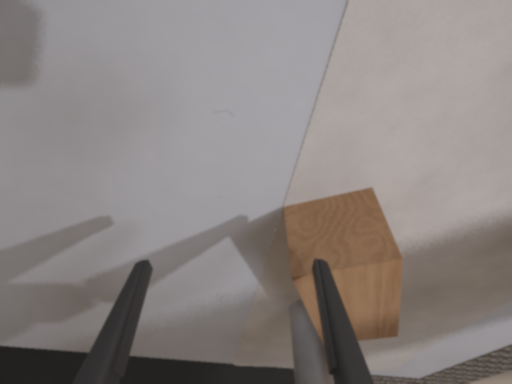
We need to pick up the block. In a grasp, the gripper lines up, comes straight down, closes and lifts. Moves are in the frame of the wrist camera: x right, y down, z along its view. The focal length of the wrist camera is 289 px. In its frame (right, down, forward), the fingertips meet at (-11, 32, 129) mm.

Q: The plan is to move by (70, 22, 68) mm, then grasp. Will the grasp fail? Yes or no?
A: No
